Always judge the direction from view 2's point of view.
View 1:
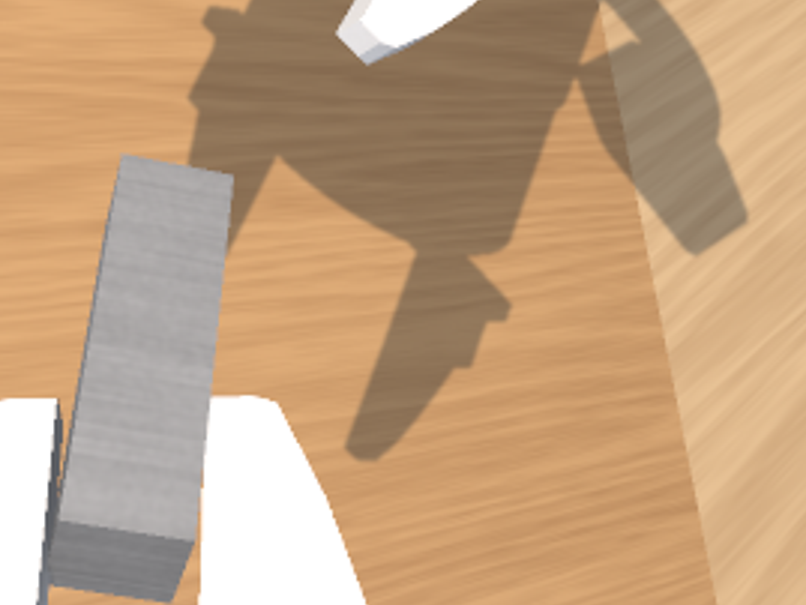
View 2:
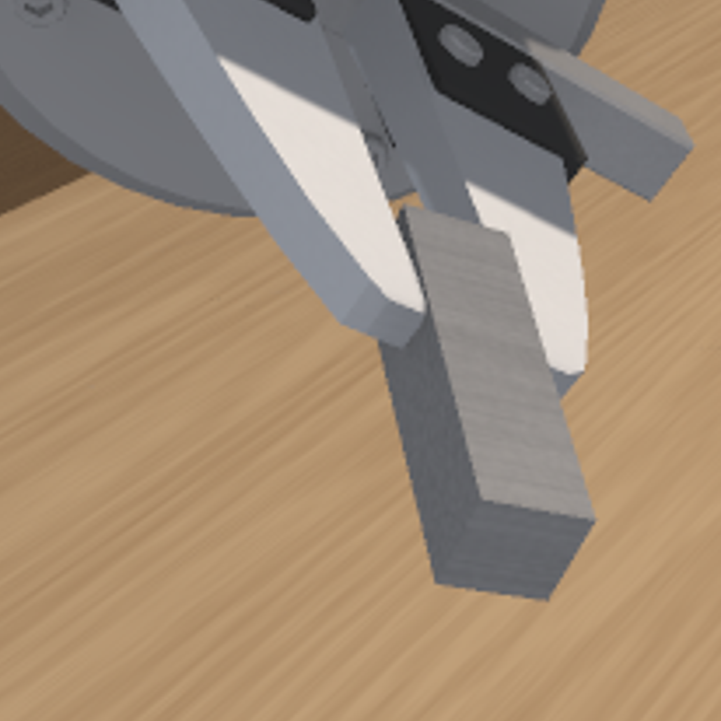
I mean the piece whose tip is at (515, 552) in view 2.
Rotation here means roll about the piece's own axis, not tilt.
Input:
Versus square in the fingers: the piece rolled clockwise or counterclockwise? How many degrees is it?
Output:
counterclockwise, 13°
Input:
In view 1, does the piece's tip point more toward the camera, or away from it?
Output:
away
